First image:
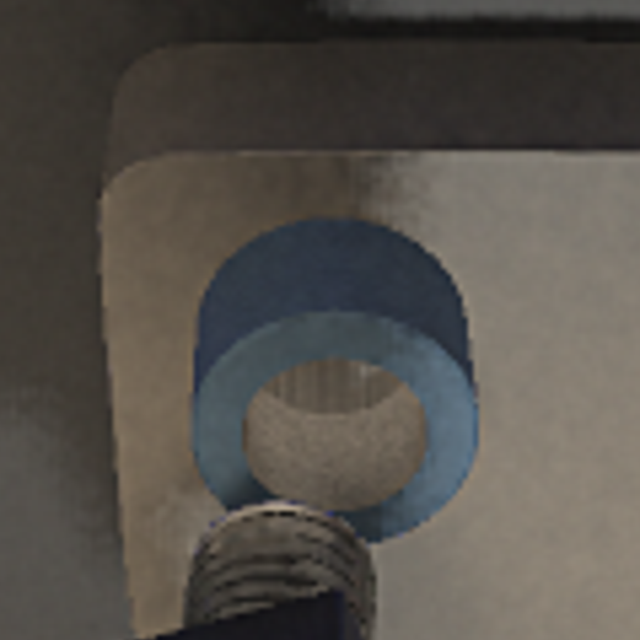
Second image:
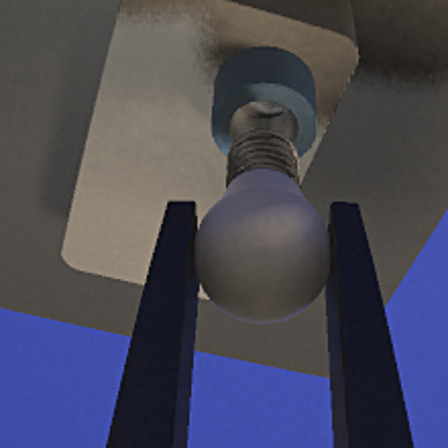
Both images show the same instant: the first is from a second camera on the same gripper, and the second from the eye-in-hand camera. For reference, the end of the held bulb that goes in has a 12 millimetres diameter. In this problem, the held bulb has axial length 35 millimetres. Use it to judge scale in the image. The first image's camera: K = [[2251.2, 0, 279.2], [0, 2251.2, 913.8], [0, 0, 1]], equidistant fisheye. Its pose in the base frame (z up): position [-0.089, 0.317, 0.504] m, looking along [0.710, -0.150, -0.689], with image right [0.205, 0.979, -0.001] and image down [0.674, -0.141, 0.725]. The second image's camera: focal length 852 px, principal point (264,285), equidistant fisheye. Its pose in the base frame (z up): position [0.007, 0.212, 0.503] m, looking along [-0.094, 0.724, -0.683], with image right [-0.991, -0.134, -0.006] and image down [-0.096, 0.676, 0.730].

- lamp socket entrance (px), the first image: (335,437)
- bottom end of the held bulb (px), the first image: (284,570)
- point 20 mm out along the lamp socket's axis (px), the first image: (341,624)
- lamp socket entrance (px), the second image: (264,128)
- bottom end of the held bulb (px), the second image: (263,157)
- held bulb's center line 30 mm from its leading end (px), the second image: (262,278)
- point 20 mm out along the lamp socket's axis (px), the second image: (263,201)
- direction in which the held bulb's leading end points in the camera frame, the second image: [0.00, -0.68, 0.74]
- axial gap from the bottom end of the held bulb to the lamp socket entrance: 13.0 mm
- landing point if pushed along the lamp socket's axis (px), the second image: (263,112)
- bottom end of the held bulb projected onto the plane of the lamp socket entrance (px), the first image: (283,452)
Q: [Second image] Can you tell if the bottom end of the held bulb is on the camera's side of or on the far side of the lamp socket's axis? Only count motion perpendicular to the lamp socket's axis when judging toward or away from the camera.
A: camera's side
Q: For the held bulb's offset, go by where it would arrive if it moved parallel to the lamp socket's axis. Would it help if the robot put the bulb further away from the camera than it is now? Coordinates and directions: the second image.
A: Yes
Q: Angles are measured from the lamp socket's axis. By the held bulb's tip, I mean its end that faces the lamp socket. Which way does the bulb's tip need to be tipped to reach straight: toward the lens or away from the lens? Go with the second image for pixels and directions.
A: Toward the lens, by 4°.
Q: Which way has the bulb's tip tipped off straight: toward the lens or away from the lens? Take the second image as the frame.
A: Away from the lens, by 4°.
